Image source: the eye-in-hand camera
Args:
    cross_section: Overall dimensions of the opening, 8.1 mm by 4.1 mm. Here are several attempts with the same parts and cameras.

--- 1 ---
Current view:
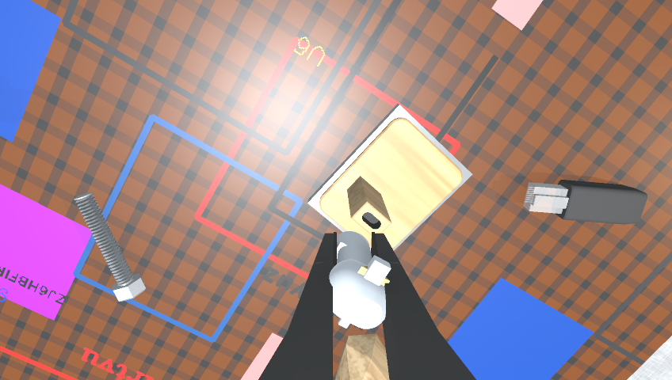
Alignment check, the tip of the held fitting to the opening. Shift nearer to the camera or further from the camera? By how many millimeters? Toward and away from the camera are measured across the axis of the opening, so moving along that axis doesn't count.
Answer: Further, 5 mm
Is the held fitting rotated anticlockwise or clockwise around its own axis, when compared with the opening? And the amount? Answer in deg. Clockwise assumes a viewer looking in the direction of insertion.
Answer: Anticlockwise, 12°
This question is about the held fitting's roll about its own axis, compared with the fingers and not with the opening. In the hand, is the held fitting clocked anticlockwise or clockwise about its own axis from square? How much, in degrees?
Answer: Clockwise, 30°
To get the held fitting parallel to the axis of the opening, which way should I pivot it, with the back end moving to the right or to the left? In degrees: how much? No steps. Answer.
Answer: Right, 1°
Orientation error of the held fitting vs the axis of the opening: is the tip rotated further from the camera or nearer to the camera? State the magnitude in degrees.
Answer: Further, 2°

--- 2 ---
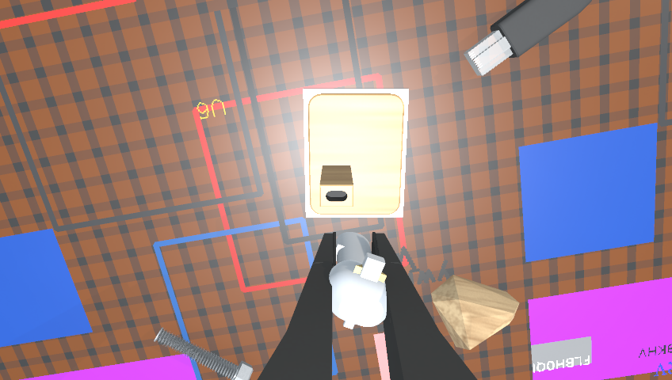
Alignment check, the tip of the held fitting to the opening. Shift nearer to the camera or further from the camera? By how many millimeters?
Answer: Nearer, 5 mm
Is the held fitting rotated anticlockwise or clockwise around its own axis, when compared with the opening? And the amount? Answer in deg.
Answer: Clockwise, 20°
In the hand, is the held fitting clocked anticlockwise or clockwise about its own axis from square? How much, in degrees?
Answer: Clockwise, 20°
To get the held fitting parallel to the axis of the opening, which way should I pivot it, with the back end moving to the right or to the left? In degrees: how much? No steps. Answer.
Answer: 0°
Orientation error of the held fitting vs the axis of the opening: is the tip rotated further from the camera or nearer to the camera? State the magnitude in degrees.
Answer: 0°
